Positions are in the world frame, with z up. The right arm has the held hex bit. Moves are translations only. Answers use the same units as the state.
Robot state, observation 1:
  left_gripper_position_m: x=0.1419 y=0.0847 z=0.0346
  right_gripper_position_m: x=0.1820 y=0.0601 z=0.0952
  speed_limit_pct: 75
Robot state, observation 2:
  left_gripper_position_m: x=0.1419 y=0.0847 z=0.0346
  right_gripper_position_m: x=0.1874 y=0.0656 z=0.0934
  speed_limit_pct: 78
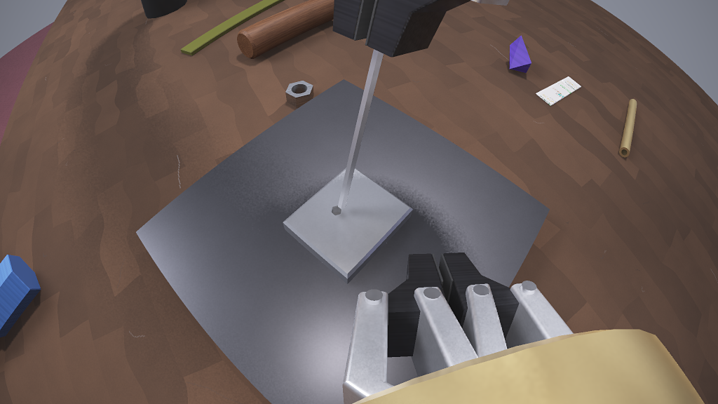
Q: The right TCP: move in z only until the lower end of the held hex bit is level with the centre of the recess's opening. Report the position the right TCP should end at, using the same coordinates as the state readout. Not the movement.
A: x=0.1874 y=0.0656 z=0.0901
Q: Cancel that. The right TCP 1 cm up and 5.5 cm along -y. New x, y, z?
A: x=0.1874 y=0.0106 z=0.1034
